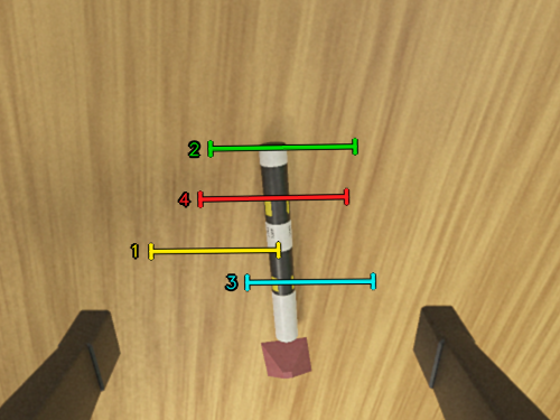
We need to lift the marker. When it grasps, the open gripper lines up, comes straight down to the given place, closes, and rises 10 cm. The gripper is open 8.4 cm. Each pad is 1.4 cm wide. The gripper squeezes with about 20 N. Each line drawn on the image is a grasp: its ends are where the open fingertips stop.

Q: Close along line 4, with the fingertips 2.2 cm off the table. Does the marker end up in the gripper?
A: No
